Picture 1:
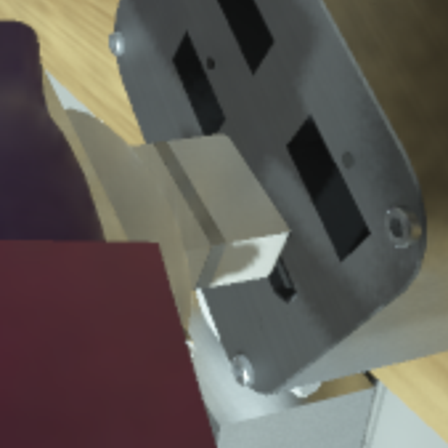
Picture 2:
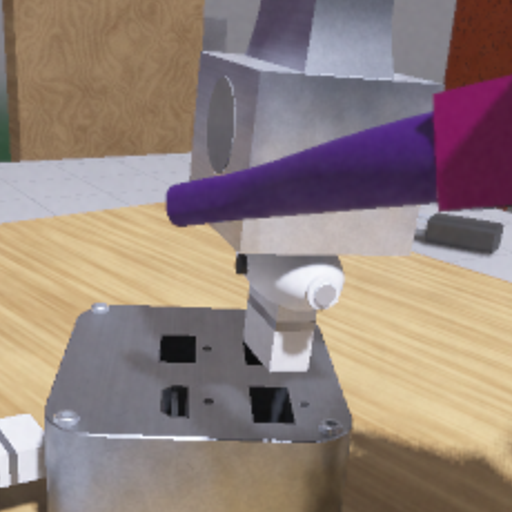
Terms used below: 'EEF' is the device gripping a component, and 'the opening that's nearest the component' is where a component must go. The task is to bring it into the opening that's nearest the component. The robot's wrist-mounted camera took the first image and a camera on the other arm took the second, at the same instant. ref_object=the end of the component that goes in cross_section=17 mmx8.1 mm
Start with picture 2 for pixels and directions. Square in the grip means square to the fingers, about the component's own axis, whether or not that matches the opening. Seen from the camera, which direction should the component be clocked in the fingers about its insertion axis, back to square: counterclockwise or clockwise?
counterclockwise

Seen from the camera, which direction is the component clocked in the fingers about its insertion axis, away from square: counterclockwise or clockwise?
clockwise

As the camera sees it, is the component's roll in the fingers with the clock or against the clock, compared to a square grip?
with the clock

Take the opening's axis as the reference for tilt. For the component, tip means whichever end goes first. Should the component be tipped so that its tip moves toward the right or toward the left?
Its tip should move toward the right.

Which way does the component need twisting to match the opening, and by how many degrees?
Clockwise, 15.2°

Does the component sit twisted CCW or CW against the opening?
It sits twisted 15.2° CCW.

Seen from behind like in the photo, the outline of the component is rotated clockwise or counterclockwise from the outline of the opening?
counterclockwise
